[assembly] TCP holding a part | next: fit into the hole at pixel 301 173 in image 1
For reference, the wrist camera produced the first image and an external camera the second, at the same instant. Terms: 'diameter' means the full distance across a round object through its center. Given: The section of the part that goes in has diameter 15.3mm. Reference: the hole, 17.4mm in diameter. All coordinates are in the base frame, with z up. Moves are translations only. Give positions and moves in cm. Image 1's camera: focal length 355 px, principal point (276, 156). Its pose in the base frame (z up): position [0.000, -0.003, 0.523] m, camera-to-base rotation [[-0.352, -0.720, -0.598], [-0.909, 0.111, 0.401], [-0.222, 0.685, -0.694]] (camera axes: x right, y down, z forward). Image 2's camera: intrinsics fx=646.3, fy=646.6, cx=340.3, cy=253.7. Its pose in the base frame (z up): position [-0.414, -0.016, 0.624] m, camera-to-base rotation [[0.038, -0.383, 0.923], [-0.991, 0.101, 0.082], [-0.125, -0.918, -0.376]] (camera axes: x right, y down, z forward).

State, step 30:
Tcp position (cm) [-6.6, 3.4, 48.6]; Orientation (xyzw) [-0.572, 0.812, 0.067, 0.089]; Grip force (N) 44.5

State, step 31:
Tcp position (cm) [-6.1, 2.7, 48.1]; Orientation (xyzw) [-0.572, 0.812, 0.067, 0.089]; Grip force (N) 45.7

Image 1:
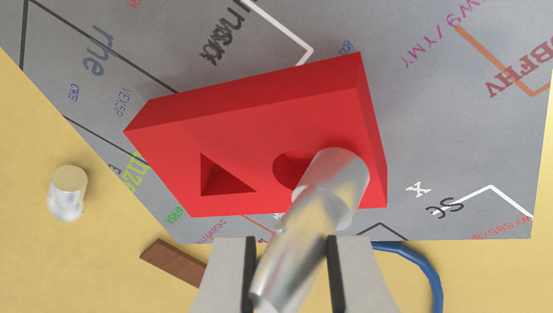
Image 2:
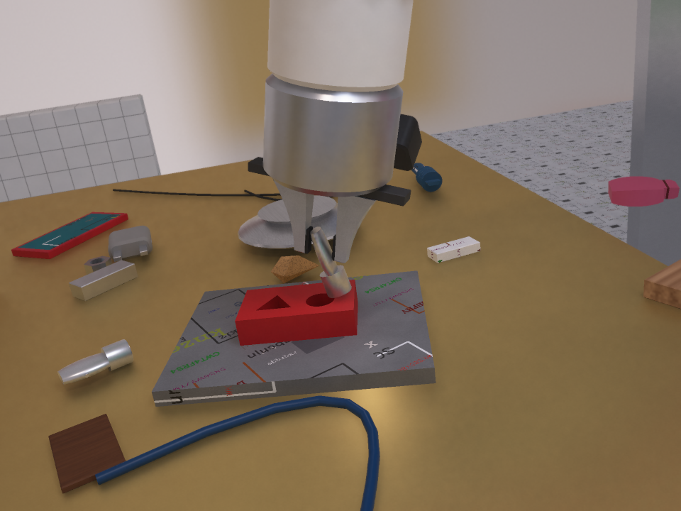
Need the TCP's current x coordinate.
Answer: -6.1 cm
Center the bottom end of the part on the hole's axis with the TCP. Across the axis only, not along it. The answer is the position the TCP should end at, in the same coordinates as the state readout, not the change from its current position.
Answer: [-6.4, 3.9, 48.1]
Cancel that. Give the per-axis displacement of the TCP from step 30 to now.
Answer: [0.5, -0.7, -0.5]
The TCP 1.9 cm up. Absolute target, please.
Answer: [-6.1, 2.7, 50.0]
